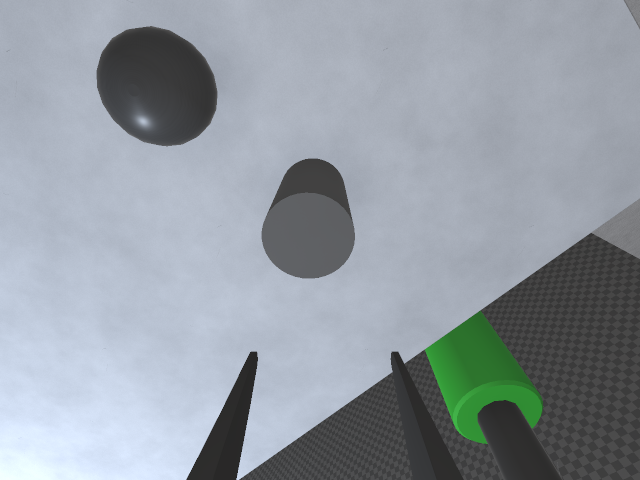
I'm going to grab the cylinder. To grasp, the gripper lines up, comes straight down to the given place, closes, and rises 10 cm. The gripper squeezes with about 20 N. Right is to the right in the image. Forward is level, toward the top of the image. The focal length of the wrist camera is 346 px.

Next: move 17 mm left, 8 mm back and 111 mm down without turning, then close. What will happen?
A finger hits the cylinder on the way in.

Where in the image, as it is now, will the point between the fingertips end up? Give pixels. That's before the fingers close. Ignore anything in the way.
(299, 250)

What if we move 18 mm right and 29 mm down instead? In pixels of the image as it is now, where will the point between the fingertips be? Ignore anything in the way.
(363, 311)

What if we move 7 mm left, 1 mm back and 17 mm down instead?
(306, 328)
